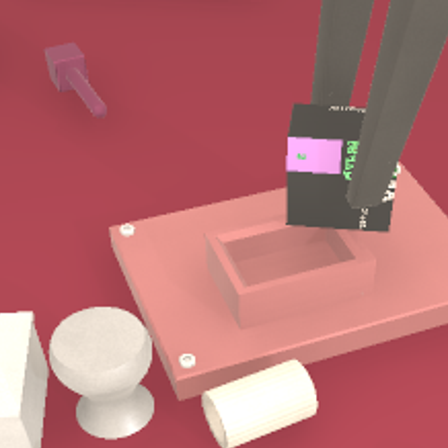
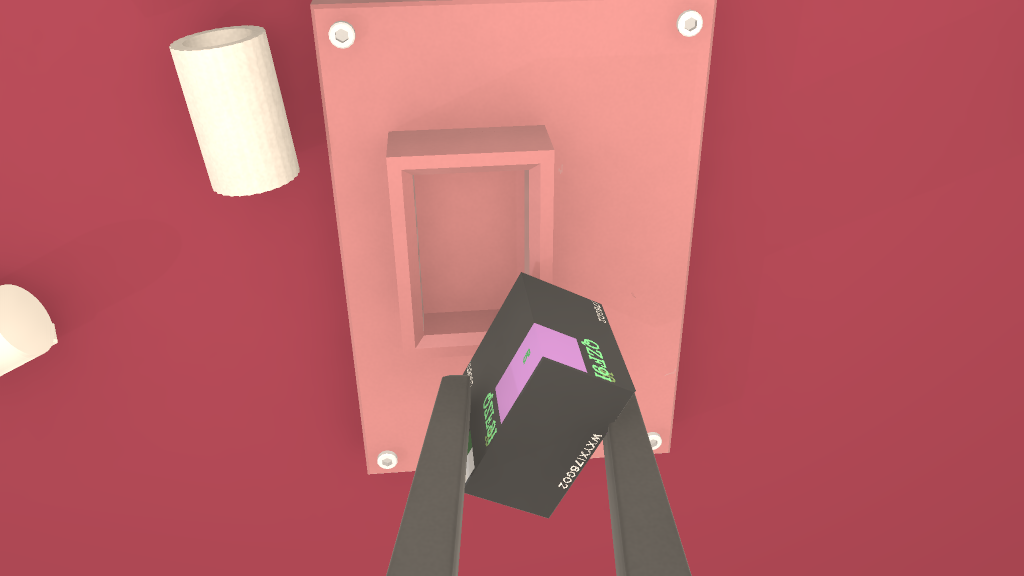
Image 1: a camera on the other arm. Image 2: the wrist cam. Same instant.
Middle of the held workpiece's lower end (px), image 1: [338, 211]
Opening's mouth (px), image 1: [289, 245]
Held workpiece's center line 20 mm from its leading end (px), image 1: [343, 157]
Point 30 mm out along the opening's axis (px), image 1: [291, 162]
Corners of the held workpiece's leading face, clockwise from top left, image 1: [291, 191], [389, 198], [388, 233], [286, 225]
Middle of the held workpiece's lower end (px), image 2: [524, 349]
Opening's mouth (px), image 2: [474, 261]
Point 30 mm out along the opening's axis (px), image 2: [484, 341]
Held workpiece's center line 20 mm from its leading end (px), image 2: [537, 405]
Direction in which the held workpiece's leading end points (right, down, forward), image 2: [-0.11, -0.49, 0.86]
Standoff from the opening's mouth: 0.4 mm
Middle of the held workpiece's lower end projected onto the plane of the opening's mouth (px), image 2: [524, 348]
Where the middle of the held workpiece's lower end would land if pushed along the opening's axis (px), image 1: [338, 212]

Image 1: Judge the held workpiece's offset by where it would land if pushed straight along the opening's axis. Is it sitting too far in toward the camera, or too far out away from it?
Too far out away from it

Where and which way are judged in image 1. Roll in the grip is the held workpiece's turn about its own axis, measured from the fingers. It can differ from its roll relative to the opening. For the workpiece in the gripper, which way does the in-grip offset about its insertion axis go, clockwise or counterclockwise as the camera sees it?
clockwise

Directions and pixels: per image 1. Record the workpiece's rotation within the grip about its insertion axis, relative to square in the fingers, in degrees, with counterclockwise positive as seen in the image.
-27°

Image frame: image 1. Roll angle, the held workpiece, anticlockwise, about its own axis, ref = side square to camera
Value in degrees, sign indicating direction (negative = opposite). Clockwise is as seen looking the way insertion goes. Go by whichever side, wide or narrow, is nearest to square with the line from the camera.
0

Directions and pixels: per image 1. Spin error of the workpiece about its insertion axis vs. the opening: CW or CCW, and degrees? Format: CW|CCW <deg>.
CW 28

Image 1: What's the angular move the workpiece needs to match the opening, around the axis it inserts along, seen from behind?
28 degrees counterclockwise
